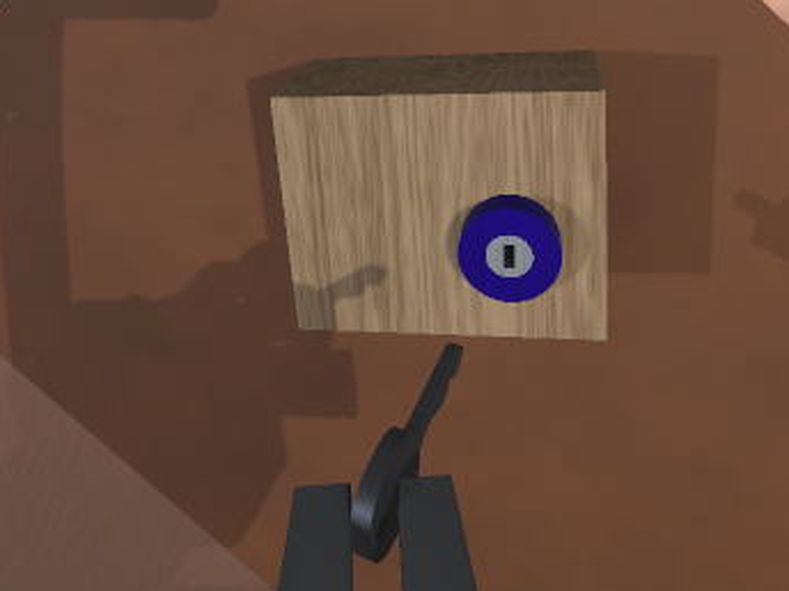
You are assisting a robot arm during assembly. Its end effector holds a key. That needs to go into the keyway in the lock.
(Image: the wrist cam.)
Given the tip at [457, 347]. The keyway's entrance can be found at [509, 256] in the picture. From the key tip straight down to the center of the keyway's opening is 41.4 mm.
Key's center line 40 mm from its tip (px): [367, 533]
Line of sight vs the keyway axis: 29°
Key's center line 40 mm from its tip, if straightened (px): [429, 506]
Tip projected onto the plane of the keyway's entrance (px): [473, 249]
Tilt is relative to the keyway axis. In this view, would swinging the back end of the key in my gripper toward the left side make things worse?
Yes
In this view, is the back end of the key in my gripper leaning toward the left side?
Yes
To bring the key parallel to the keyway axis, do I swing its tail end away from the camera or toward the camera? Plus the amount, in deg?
Toward, 16°
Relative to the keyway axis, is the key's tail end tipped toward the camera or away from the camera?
Away
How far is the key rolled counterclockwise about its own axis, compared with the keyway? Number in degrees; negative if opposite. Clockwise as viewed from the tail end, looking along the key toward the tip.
-5
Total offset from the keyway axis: 9.3 mm
